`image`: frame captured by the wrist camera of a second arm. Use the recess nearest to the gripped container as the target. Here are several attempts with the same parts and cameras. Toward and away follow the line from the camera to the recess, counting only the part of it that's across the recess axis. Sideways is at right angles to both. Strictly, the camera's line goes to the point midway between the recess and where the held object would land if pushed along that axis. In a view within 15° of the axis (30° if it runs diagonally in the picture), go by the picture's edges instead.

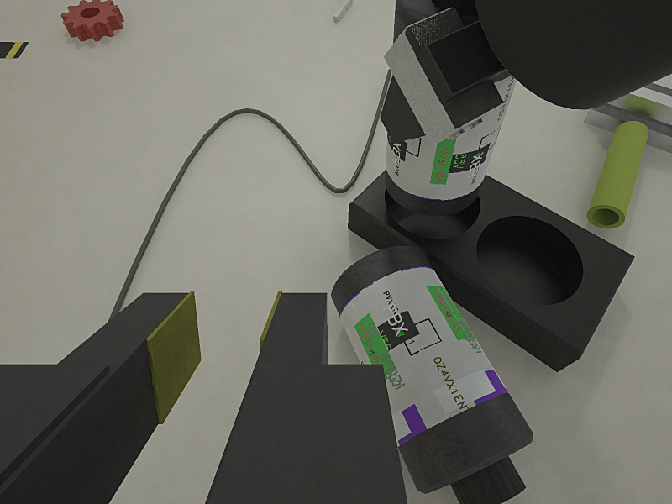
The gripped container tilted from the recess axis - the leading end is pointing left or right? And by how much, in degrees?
4° right

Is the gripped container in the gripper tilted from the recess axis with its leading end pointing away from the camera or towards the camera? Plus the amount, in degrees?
2° towards

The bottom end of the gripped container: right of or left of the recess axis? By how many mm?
3 mm left
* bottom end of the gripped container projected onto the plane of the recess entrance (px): (427, 196)

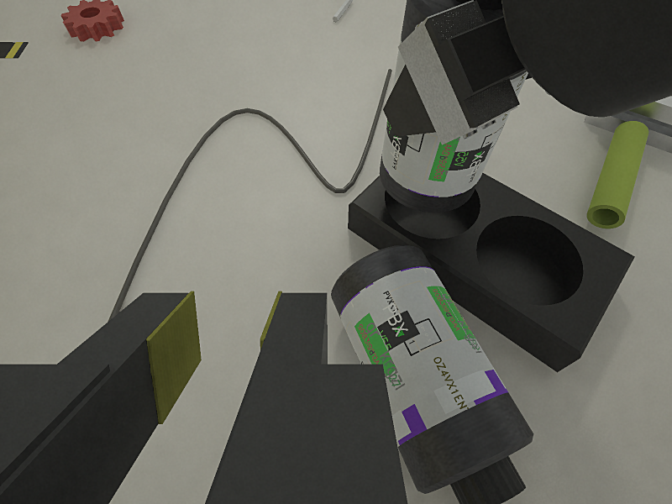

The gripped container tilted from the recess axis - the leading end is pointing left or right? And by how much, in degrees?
1° left

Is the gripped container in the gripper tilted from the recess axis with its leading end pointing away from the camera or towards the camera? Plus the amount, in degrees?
2° towards

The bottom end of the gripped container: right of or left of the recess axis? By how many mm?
6 mm left
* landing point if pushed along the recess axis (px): (421, 196)

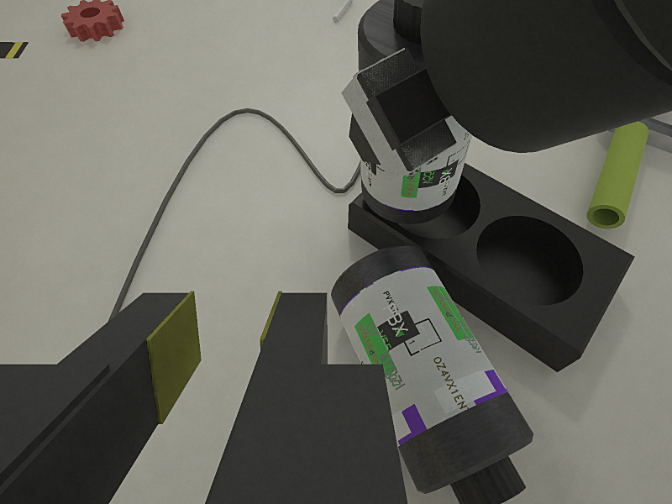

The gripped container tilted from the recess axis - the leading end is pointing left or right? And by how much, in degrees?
3° right

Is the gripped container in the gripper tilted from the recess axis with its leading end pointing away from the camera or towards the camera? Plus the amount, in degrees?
3° away

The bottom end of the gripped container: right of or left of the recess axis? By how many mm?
14 mm left
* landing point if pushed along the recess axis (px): (405, 196)

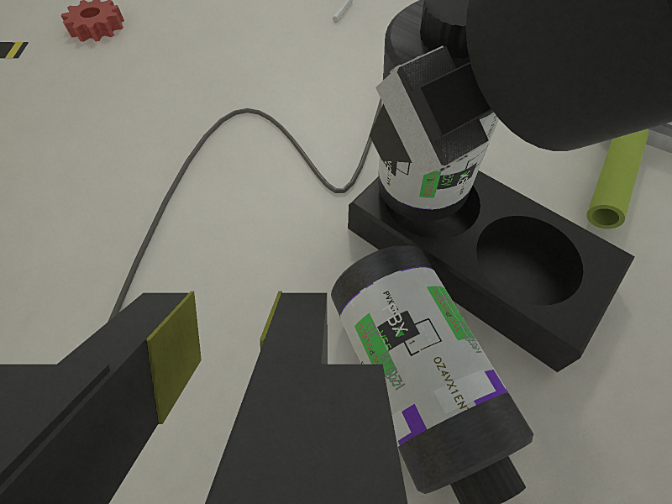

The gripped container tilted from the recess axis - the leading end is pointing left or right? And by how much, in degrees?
1° right

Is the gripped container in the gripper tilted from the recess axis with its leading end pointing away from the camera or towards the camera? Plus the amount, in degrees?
7° away

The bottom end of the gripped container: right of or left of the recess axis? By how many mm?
7 mm left
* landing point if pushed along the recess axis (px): (421, 189)

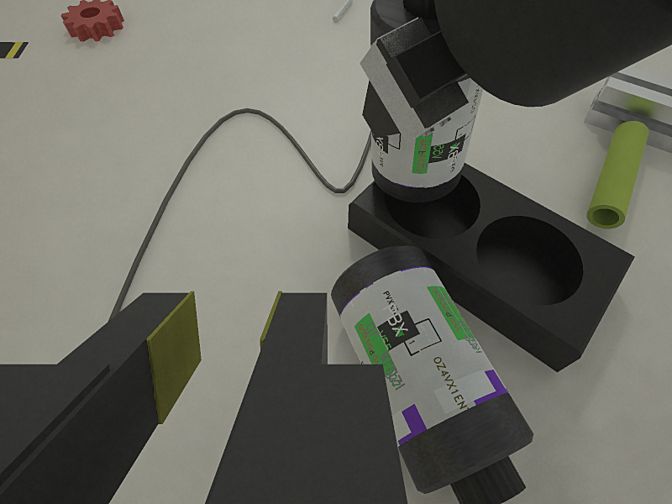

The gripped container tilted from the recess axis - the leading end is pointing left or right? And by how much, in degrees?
4° right

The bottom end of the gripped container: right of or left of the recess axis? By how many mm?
13 mm left
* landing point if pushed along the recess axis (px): (414, 175)

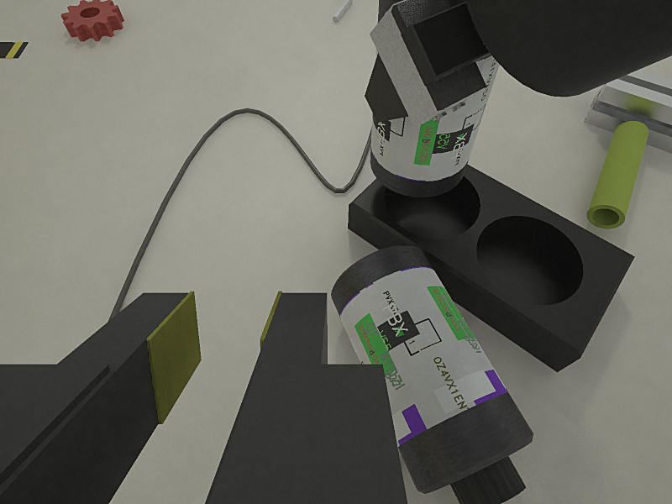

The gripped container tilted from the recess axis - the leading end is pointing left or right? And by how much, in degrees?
2° right

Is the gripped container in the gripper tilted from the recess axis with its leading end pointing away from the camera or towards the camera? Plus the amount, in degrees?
1° towards

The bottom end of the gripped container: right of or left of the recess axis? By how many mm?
13 mm left
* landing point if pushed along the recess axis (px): (412, 184)

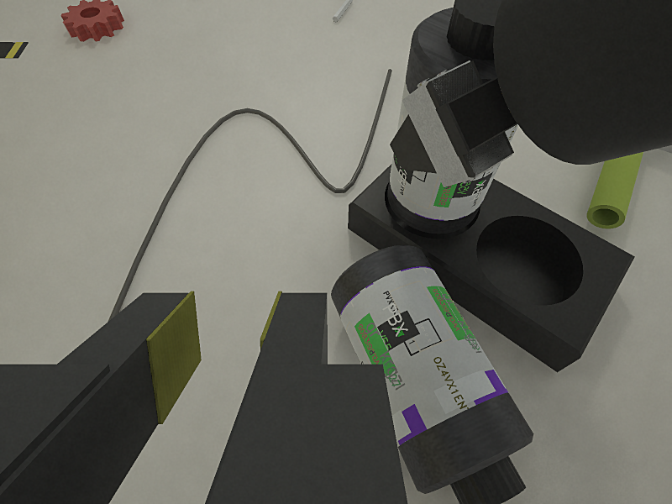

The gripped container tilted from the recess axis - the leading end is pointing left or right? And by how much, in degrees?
0°

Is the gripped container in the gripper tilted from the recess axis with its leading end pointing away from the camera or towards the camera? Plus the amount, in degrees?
0°

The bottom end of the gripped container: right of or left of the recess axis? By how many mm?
0 mm
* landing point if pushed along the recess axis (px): (432, 199)

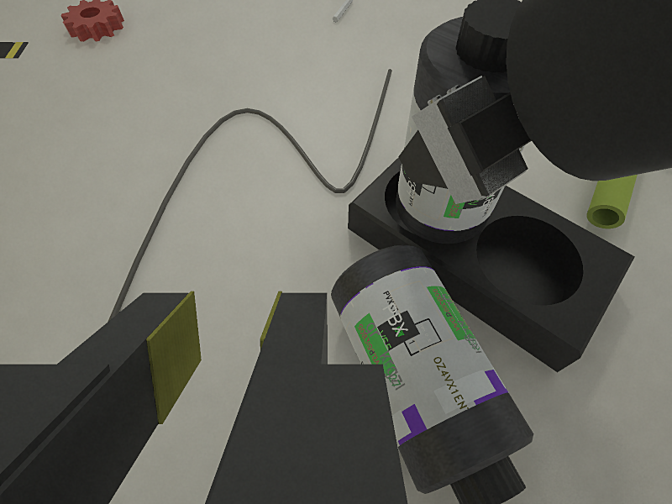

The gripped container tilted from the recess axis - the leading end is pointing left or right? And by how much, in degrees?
1° right

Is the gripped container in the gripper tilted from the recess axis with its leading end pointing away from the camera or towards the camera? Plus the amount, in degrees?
1° away

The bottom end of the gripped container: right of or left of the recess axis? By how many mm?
6 mm right
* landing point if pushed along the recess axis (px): (441, 207)
